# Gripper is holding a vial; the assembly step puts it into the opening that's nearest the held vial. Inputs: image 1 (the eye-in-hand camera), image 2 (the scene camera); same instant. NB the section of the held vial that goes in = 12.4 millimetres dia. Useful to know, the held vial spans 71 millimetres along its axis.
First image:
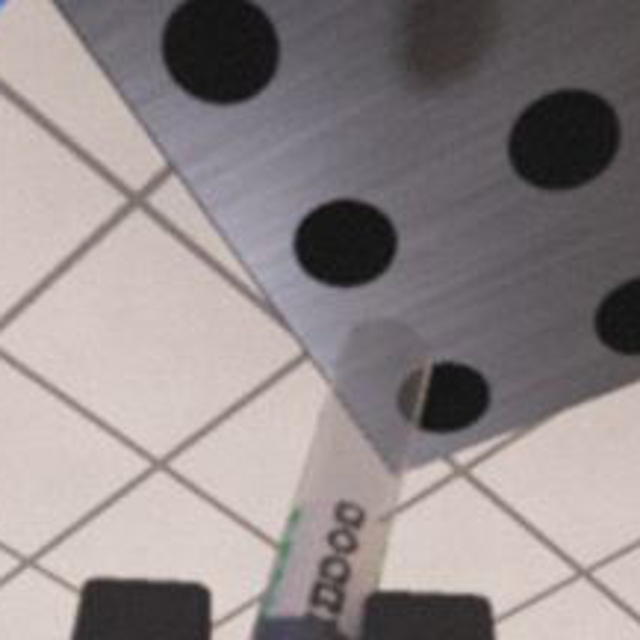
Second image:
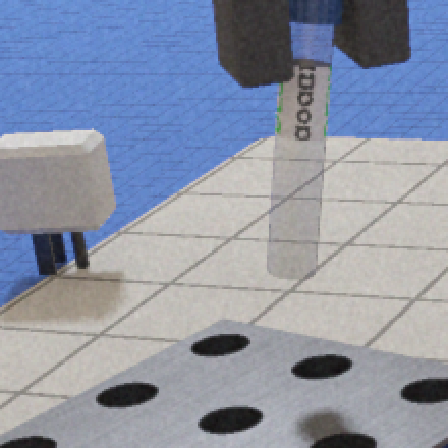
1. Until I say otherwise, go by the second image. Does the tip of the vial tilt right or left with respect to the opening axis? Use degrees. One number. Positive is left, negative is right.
11
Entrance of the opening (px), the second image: (322, 366)
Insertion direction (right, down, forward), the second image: [0.08, 0.89, 0.45]
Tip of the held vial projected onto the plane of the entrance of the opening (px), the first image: (380, 237)
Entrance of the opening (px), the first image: (345, 244)
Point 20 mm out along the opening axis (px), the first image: (347, 326)

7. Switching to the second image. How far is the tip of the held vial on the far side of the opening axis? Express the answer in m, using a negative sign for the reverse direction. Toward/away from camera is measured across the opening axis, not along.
-0.0030

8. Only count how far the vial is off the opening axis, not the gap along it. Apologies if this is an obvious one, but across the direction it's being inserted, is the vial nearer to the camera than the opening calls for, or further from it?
nearer
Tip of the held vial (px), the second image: (291, 274)

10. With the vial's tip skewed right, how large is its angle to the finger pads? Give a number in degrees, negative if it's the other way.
-11

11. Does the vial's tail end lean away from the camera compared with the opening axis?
Yes

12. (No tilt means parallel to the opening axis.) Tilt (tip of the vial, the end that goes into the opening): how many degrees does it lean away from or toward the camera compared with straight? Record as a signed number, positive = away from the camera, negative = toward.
-4°
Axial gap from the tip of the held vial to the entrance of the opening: 0.0272 m
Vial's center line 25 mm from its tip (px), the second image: (298, 175)
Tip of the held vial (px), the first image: (387, 351)
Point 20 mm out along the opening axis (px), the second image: (312, 294)
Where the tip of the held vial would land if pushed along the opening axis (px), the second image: (304, 373)

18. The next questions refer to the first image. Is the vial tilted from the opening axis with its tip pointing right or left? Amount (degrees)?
Right, 12°

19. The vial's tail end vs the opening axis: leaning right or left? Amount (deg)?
Left, 12°
